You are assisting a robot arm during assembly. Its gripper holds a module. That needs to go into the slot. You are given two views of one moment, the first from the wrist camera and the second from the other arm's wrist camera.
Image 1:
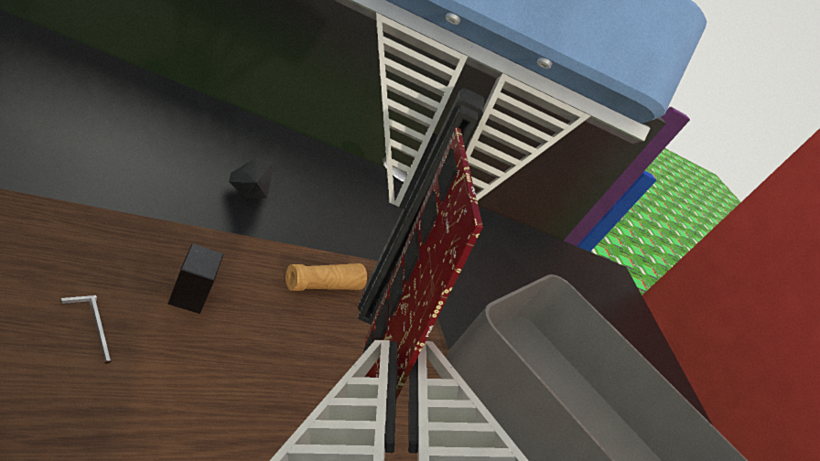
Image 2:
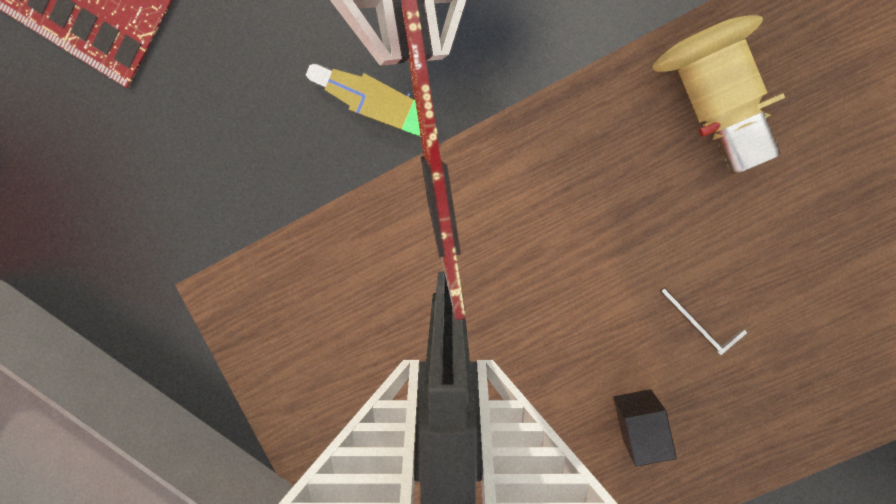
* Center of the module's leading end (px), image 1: [407, 244]
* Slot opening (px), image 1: [411, 230]
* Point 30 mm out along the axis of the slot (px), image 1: [397, 275]
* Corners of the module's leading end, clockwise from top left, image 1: [452, 133], [457, 134], [371, 333], [367, 332]
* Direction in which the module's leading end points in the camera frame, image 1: [0.00, -0.50, 0.86]
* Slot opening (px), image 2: [447, 311]
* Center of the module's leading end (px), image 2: [446, 266]
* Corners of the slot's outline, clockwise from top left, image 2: [444, 274], [451, 274], [453, 379], [442, 379]
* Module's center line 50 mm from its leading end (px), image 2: [411, 42]
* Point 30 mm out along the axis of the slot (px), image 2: [447, 183]
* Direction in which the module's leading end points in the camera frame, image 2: [0.15, 0.97, 0.18]
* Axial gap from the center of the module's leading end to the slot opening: 1.1 cm
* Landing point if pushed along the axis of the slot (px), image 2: [446, 312]
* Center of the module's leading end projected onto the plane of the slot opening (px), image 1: [412, 229]
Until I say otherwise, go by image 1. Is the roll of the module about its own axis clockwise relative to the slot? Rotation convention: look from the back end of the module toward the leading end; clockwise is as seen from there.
No
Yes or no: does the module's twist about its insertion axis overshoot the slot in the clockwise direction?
No
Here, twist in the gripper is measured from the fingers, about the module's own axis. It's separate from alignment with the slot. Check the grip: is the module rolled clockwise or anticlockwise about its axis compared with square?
Clockwise
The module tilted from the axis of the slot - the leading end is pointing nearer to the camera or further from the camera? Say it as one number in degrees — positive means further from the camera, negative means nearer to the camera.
-1
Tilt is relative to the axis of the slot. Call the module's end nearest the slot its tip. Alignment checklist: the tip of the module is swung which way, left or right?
left
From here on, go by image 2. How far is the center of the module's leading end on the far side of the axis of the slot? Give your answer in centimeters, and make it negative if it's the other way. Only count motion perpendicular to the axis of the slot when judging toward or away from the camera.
-0.1
